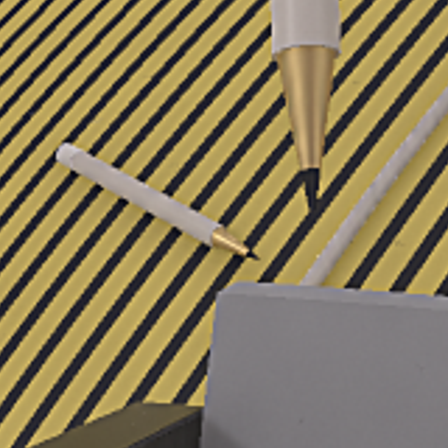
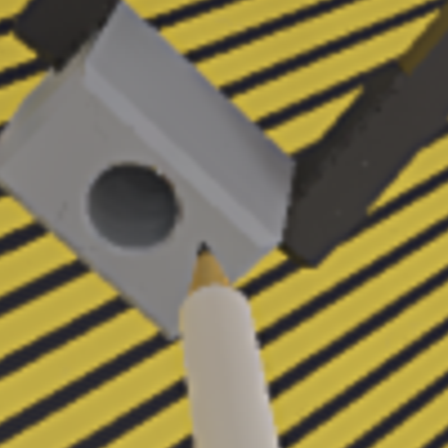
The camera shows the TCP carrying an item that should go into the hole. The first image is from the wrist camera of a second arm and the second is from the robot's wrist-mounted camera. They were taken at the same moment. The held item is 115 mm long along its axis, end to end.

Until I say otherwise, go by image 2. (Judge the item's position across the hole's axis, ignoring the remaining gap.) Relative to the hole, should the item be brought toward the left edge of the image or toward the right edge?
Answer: It should be brought toward the left edge.
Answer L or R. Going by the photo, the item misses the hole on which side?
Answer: R
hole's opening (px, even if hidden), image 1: (379, 302)
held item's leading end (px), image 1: (312, 209)
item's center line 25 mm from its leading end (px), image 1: (305, 27)
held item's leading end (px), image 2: (203, 245)
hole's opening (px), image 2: (131, 209)
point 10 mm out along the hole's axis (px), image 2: (120, 237)
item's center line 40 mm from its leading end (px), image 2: (227, 393)
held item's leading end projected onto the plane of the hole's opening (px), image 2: (211, 216)
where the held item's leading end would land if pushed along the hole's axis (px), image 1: (302, 287)
